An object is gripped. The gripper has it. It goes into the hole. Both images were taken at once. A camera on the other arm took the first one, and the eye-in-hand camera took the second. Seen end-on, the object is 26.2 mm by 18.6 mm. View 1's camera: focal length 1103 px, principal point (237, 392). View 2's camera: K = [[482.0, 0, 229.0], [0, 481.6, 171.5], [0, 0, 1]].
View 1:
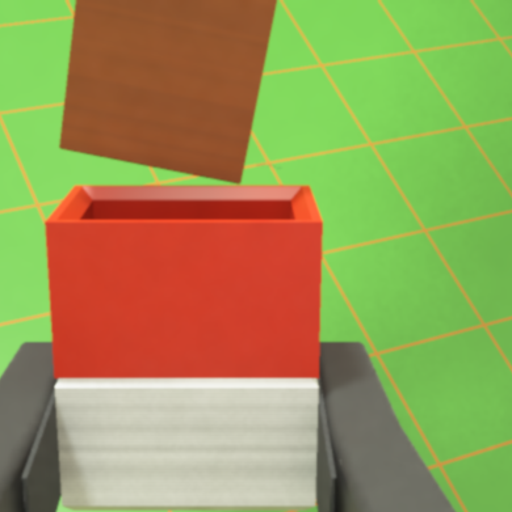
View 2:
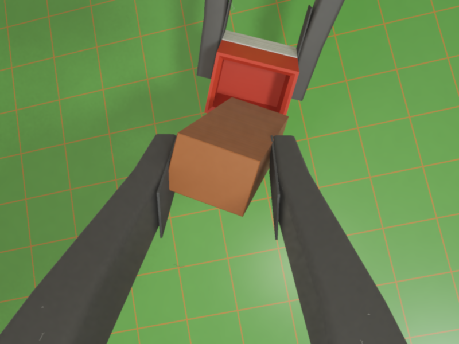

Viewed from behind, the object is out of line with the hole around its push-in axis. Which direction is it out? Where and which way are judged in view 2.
Clockwise

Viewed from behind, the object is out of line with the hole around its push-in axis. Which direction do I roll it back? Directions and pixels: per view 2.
Counterclockwise

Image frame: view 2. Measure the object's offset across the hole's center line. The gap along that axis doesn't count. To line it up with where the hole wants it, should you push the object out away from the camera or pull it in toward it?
Pull in

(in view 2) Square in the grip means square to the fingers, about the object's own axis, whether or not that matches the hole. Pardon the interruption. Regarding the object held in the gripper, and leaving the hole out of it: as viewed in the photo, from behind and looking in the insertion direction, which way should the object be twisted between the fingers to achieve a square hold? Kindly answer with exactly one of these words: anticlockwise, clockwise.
anticlockwise

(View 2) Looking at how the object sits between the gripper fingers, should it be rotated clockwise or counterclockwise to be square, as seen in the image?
Counterclockwise

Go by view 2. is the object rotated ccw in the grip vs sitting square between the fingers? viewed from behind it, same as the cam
no

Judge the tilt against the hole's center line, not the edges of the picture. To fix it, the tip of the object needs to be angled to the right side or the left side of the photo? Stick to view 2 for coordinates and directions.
It needs to be angled to the left side.

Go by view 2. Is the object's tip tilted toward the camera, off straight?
No.

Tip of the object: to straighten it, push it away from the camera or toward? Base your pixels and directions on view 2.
Toward

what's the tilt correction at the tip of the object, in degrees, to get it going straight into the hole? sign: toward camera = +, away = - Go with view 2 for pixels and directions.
+11°

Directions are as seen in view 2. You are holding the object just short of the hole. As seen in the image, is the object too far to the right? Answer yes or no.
Yes
